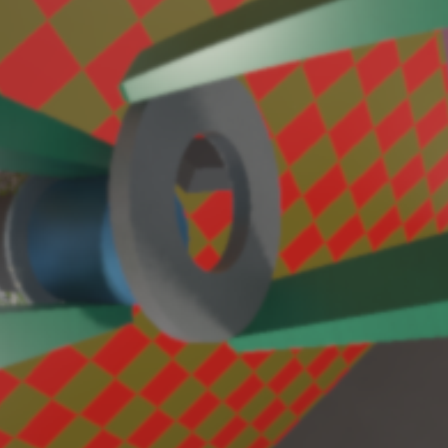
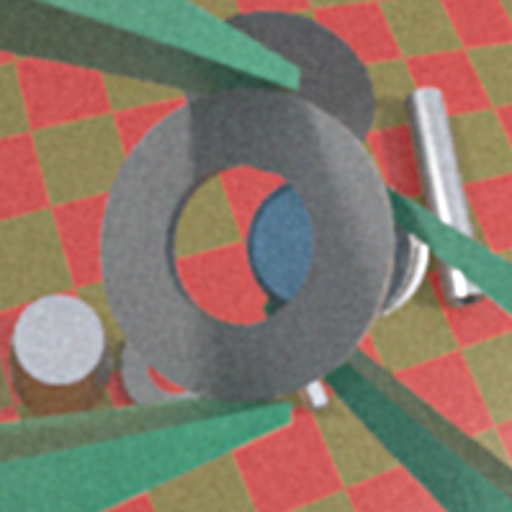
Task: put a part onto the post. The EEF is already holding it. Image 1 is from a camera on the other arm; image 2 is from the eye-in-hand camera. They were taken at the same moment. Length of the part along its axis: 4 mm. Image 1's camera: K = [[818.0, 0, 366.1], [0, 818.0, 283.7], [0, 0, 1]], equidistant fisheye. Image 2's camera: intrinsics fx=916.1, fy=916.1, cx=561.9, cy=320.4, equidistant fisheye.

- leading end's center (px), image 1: (196, 203)
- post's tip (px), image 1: (155, 237)
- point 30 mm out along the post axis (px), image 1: (295, 233)
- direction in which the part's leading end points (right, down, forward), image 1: [-0.93, 0.01, 0.37]
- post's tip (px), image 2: (310, 245)
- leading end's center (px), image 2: (245, 245)
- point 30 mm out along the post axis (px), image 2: (264, 240)
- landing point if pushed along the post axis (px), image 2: (250, 245)
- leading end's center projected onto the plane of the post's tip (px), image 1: (183, 203)
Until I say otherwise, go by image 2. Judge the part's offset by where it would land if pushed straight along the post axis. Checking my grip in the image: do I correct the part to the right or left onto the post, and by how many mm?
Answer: Right, 11 mm
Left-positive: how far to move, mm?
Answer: -11 mm
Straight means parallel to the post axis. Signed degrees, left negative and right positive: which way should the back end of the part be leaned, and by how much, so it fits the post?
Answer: +3°
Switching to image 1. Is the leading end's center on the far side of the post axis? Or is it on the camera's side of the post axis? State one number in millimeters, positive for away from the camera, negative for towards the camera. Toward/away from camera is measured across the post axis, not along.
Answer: 9
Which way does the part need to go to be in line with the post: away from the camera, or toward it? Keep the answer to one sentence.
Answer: It needs to go toward the camera.
